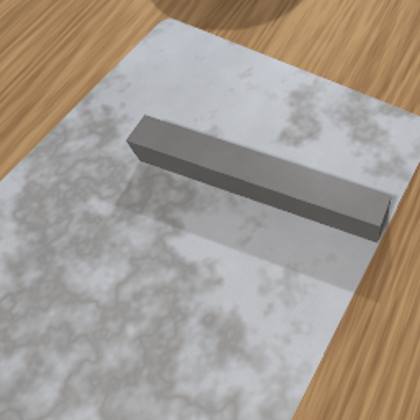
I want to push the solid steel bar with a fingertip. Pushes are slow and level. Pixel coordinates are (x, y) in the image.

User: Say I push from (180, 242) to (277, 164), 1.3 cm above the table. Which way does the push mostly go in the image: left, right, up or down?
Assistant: right

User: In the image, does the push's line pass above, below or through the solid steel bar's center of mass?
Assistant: Through it

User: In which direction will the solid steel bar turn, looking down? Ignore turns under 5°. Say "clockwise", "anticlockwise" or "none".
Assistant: none
